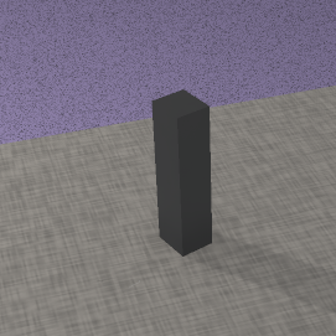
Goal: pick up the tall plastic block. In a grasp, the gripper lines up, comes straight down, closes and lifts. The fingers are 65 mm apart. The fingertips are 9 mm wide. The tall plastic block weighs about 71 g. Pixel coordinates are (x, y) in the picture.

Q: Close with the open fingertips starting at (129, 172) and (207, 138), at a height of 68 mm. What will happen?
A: It's held firmly, and lifts cleanly.
